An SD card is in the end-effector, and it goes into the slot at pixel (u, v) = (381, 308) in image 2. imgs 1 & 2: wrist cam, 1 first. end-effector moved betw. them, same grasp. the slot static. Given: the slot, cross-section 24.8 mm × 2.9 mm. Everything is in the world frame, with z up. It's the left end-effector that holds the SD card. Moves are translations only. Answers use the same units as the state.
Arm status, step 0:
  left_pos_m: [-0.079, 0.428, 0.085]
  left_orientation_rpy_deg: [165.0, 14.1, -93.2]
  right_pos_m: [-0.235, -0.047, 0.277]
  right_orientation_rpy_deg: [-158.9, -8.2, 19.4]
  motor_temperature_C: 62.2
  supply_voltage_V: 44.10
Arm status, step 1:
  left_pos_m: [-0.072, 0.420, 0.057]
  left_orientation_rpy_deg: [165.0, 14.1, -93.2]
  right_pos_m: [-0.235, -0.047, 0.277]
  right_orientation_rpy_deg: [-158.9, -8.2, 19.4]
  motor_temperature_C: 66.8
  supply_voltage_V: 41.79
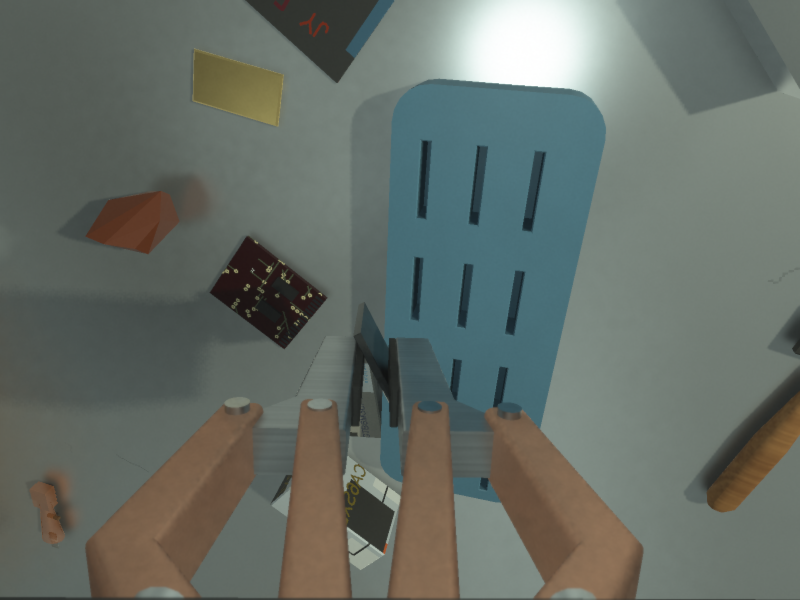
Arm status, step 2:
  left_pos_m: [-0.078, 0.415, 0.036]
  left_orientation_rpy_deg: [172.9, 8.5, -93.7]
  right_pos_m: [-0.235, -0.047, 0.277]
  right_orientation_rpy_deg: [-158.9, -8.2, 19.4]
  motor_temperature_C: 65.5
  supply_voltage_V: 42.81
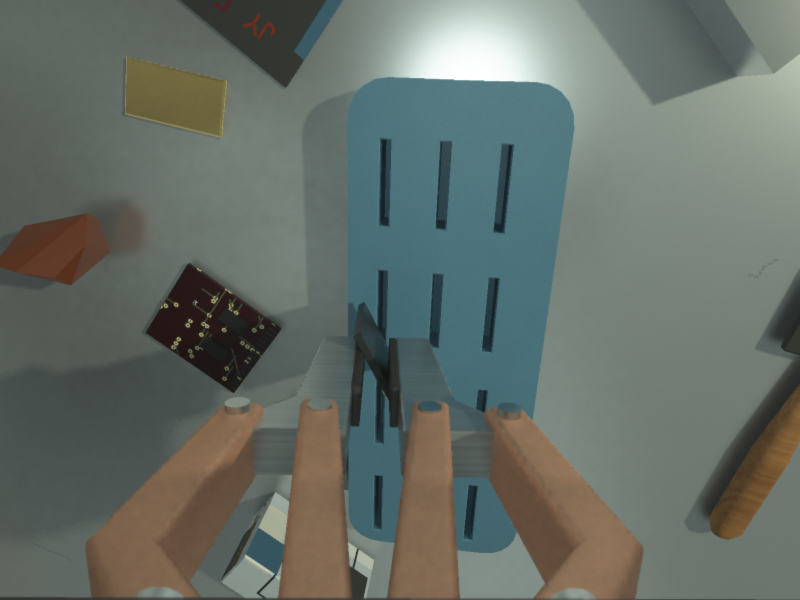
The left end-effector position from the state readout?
[-0.078, 0.415, 0.036]
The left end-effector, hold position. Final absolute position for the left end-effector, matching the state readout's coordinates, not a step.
[-0.078, 0.415, 0.036]
